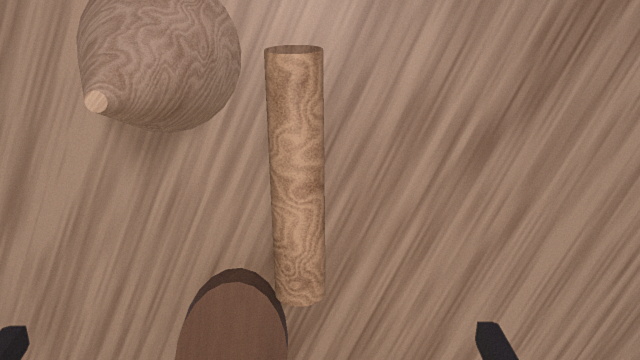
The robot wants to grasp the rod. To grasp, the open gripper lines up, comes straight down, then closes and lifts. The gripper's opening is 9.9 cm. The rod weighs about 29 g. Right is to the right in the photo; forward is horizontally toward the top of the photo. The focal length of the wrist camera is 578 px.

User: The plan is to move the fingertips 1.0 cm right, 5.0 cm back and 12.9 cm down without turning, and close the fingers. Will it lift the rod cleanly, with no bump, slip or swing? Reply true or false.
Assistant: true
